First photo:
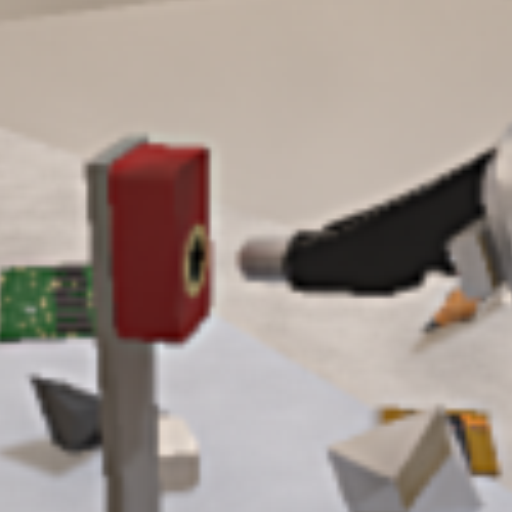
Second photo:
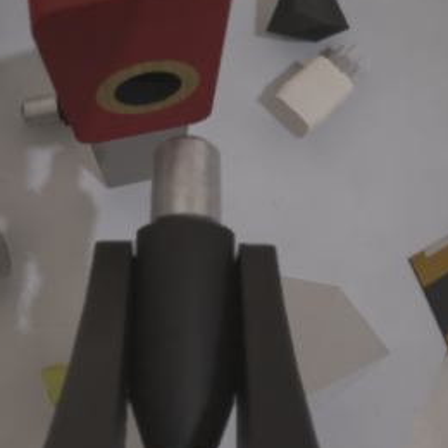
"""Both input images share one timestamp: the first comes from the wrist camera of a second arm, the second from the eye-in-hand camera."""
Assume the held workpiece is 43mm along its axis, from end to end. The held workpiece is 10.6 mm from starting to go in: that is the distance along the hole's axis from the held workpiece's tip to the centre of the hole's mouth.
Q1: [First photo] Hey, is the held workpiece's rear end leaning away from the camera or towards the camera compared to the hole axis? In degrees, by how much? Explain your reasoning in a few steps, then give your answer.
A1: If it were straight, the held workpiece would be seen about 74° from end-on
It's seen about 59° from end-on
Its rear end leans 74 - 59 = 15° towards the camera, so its tip points away from the camera
So: 15 degrees towards

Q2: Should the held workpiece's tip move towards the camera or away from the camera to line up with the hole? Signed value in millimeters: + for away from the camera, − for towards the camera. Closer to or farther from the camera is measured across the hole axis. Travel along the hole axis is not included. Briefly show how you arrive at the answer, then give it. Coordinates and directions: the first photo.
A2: The first photo: tip at (245, 259), hole at (196, 260)
The second photo: tip at (187, 146), hole at (148, 89)
Let g be the gap along the axis, d the offset away from the first photo's camera, and s the offset downward in the first photo
s ≈ -1.1 mm
In the first photo it looks 11.2 mm out along the axis: 0.95 g + 0.3 d = 11.2
In the second photo it looks 3.8 mm across the axis (right is positive): 0.92 d - 0.39 s = 3.8
Solving: g = 10.6 mm, d = 3.7 mm
So: -3.7
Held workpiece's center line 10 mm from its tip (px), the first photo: (283, 261)
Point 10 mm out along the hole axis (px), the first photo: (238, 264)
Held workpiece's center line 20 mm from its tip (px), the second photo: (184, 279)
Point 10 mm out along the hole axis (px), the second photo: (161, 147)
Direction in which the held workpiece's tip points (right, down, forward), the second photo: [0.02, -0.94, 0.35]
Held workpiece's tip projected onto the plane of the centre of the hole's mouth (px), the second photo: (172, 85)
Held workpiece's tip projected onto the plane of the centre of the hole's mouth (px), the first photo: (201, 255)

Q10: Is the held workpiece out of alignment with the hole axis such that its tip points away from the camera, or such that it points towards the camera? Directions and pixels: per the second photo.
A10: Away

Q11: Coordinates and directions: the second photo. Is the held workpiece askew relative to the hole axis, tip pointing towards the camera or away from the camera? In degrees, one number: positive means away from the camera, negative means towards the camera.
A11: 9
